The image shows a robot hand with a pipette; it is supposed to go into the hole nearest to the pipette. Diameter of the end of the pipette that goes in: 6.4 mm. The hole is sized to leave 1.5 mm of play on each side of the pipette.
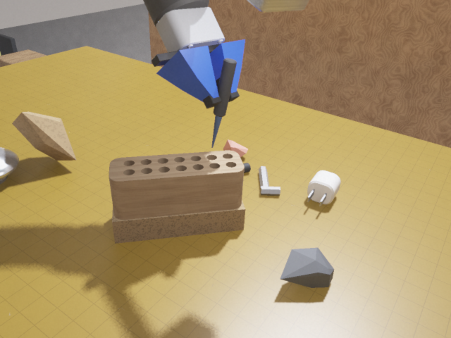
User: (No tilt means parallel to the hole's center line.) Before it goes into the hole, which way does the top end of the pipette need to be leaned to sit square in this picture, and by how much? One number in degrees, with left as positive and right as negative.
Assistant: 9°
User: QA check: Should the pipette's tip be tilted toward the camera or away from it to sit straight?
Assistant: The tip should be tilted 3° away from the camera.
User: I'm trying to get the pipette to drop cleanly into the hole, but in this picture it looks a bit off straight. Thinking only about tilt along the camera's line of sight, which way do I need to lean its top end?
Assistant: Toward the camera
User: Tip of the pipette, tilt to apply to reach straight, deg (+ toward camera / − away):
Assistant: -3°
